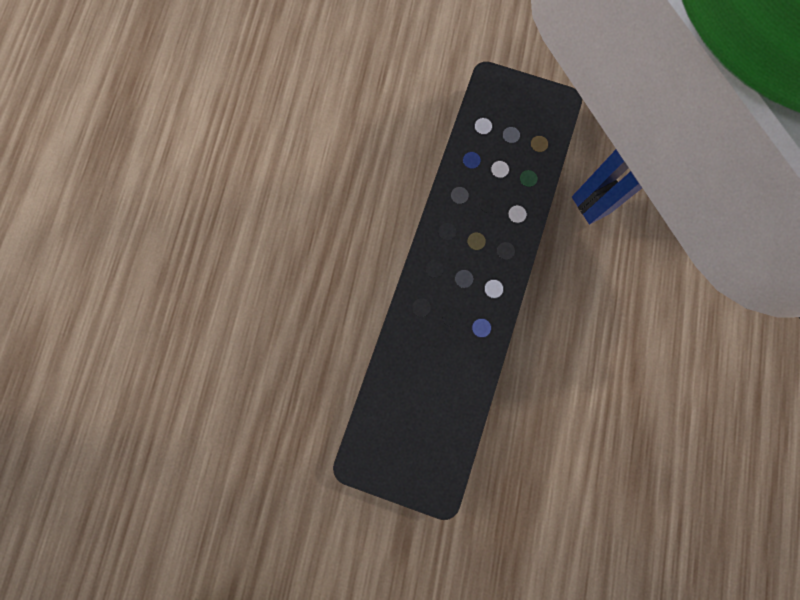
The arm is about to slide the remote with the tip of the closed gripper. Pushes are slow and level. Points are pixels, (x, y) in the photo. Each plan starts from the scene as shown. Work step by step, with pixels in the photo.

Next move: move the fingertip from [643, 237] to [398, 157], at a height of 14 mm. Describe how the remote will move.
Center of mass: [463, 275]
Looking along the push, its line passes 38 mm right of the center of mass.
Pushing on the right turns it counterclockwise.
Answer: It slides, and turns counterclockwise by about 40° (seen from above).

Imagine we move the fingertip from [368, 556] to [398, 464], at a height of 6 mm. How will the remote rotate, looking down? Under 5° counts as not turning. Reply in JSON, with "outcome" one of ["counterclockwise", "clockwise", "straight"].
Center of mass: [463, 275]
Looking along the push, its line passes 1 mm left of the center of mass.
That leaves almost no lever to turn it.
Answer: {"outcome": "straight"}

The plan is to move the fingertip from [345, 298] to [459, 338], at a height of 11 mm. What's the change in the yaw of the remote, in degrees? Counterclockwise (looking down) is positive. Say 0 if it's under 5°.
Center of mass: [463, 275]
Looking along the push, its line passes 25 mm right of the center of mass.
Pushing on the right turns it counterclockwise.
Answer: 22

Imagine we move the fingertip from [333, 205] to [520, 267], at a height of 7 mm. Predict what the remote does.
Center of mass: [463, 275]
Looking along the push, its line passes 11 mm left of the center of mass.
Pushing on the left turns it clockwise.
Answer: It slides, and turns clockwise by about 30° (seen from above).

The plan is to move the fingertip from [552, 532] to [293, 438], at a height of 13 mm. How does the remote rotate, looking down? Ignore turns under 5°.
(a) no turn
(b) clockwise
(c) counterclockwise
Center of mass: [463, 275]
Looking along the push, its line passes 82 mm left of the center of mass.
Pushing on the left turns it clockwise.
Answer: b

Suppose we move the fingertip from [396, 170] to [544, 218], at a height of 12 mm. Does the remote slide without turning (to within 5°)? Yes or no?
Center of mass: [463, 275]
Looking along the push, its line passes 33 mm left of the center of mass.
Pushing on the left turns it clockwise.
Answer: No
